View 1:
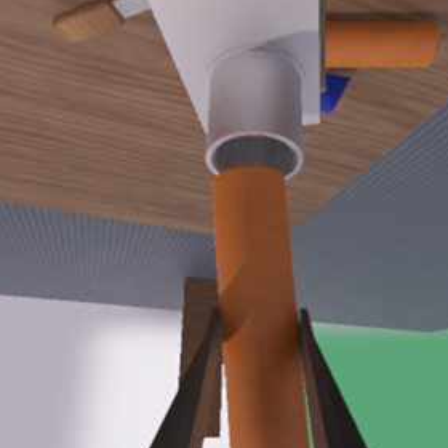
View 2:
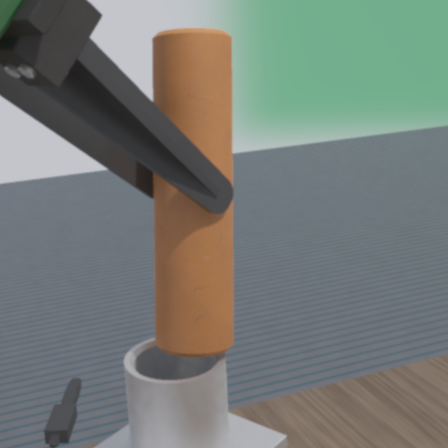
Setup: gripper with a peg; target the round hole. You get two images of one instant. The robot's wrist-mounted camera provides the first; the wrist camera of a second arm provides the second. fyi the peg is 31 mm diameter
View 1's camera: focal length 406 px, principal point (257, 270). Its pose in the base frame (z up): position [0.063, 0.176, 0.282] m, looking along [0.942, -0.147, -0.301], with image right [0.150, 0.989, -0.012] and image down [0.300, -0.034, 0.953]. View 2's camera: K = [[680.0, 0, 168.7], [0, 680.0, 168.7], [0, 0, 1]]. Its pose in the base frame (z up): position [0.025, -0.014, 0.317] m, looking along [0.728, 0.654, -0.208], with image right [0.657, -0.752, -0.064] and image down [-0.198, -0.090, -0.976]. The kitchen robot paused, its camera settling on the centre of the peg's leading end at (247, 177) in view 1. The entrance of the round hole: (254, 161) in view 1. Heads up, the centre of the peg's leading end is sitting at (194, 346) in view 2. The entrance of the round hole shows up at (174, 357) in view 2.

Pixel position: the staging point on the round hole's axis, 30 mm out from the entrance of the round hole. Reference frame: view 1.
(253, 229)
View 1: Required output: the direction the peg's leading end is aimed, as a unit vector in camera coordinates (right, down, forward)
[-0.08, -0.98, 0.16]
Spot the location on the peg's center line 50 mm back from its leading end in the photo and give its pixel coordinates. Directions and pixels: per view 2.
(193, 220)
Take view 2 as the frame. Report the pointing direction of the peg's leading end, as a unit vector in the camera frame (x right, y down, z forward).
[0.01, 1.00, 0.04]
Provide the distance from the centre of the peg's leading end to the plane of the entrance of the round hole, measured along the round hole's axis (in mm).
3 mm
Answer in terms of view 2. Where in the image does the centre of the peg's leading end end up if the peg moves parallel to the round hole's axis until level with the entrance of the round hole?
(194, 352)
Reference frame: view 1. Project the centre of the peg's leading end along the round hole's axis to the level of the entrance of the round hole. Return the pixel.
(247, 172)
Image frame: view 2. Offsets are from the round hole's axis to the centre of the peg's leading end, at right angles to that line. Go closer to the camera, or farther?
Closer.
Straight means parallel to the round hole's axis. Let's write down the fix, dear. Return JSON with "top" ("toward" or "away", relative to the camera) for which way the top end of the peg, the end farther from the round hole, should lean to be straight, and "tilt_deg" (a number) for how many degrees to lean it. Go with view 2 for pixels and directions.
{"top": "toward", "tilt_deg": 10}
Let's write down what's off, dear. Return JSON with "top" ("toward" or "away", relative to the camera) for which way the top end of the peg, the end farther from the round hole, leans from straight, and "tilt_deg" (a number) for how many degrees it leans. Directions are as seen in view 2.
{"top": "away", "tilt_deg": 10}
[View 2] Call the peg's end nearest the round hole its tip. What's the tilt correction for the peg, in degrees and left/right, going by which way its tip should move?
3° right
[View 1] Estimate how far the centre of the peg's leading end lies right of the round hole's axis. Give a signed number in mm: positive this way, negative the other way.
-3
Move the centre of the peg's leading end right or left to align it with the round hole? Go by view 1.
right
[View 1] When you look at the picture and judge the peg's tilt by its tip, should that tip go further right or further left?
The tip should go further right.
